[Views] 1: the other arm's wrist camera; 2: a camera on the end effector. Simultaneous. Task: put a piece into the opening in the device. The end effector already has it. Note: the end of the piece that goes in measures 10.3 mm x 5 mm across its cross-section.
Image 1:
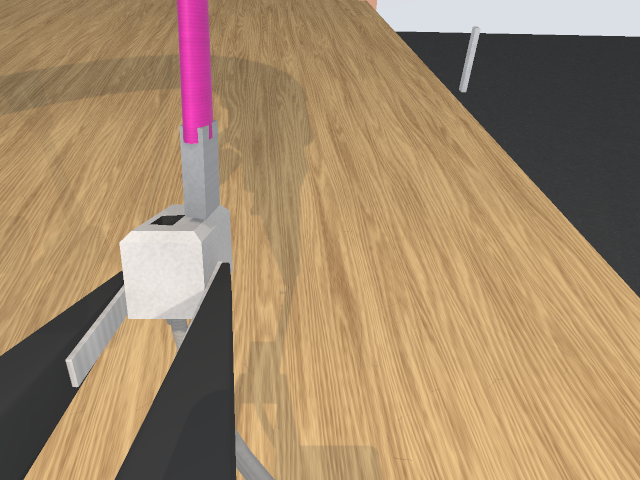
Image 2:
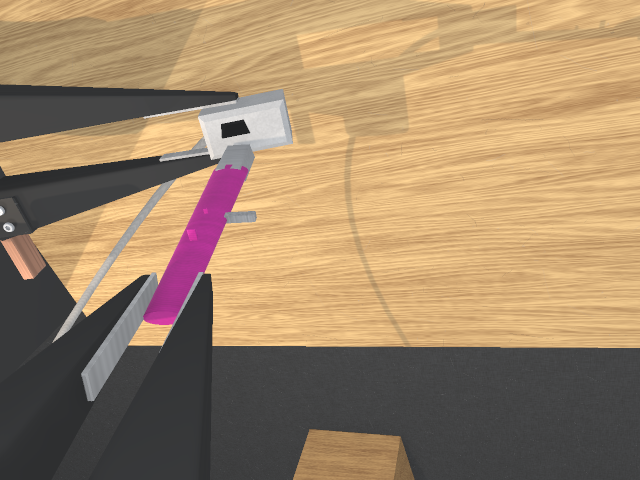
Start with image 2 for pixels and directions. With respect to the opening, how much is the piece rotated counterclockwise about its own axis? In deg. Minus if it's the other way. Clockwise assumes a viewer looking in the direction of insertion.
-5
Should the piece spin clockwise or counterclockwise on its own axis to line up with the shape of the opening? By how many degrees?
counterclockwise, 5°
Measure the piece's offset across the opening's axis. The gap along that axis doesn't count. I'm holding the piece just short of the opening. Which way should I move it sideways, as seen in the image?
Left.
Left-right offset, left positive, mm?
-3.8 mm
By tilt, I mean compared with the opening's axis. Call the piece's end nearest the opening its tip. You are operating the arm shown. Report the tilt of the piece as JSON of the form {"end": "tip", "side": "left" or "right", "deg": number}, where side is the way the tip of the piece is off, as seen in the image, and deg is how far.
{"end": "tip", "side": "right", "deg": 6}
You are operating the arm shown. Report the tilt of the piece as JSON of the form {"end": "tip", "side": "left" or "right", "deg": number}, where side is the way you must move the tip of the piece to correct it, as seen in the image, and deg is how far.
{"end": "tip", "side": "left", "deg": 6}
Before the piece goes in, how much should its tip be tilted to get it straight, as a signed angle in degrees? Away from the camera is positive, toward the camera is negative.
+7°
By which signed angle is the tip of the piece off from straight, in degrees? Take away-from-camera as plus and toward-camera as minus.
-7°
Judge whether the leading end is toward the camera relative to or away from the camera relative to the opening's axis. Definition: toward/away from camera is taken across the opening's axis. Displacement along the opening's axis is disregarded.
away
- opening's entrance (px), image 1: (167, 219)
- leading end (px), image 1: (202, 211)
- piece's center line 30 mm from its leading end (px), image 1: (196, 68)
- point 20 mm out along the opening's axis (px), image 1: (159, 127)
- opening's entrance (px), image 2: (234, 128)
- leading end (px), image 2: (240, 151)
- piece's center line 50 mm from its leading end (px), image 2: (205, 226)
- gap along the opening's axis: 1.9 mm
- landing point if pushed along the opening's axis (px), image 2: (240, 149)
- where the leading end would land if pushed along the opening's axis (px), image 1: (202, 219)
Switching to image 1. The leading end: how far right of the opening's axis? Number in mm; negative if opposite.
+7.5
